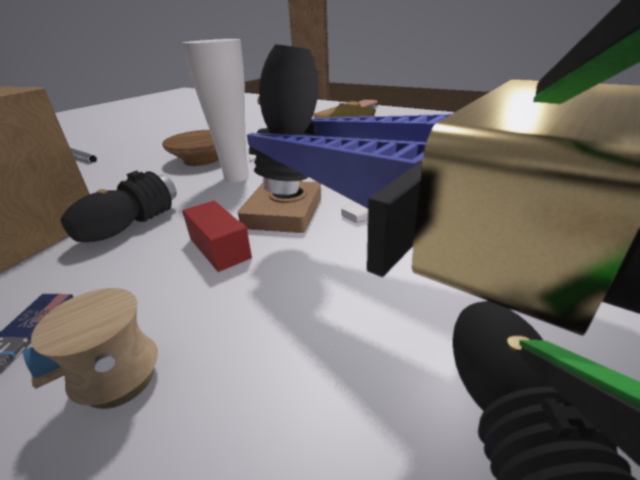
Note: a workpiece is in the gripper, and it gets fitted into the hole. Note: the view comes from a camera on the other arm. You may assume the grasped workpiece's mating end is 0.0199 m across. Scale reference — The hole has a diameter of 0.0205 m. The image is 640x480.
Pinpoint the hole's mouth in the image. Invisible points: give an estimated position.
(288,192)
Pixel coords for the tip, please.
(280,188)
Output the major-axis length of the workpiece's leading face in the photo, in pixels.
34 px
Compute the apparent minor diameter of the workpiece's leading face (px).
11 px
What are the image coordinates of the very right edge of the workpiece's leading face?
(297,190)
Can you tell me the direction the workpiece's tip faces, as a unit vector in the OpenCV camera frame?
[-0.13, 0.89, 0.44]
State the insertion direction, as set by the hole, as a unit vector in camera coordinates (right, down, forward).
[0.05, 0.85, 0.53]
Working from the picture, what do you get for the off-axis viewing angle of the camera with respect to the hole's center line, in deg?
66°
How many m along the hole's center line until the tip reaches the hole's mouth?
0.0217 m
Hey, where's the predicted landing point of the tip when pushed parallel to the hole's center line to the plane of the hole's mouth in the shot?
(284,222)
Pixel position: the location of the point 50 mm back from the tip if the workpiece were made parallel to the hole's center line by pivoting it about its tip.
(269,92)
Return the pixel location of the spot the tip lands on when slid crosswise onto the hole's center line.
(284,162)
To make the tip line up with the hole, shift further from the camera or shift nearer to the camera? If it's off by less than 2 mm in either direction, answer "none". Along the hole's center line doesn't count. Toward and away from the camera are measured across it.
further
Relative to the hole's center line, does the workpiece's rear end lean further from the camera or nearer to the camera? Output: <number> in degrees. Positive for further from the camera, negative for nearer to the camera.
4
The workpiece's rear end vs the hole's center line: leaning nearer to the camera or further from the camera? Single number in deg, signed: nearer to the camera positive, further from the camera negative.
-4
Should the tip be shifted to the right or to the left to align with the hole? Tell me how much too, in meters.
right, 0.0045 m
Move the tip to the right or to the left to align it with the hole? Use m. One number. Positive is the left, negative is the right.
-0.0045
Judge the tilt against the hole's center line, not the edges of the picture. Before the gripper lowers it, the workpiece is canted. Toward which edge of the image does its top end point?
Right
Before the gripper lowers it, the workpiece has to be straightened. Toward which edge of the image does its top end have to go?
Left
